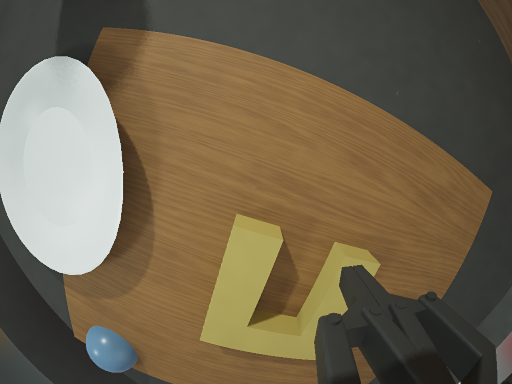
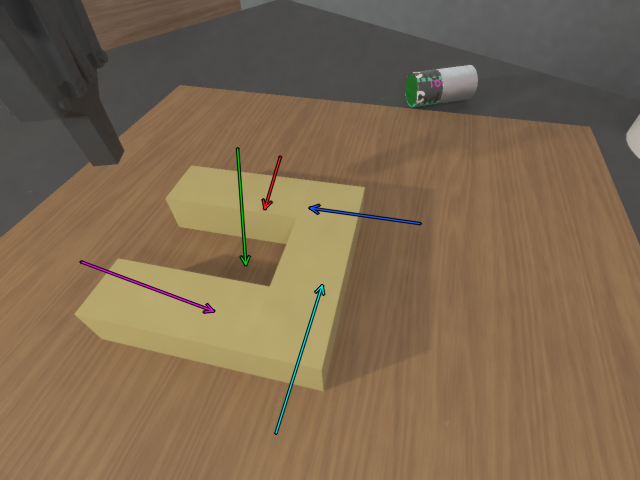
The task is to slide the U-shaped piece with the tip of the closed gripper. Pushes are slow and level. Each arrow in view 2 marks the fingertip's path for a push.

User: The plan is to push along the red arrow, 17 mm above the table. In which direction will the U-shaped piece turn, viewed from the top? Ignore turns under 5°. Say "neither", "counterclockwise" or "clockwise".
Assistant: neither

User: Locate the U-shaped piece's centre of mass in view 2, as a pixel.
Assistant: (256, 258)
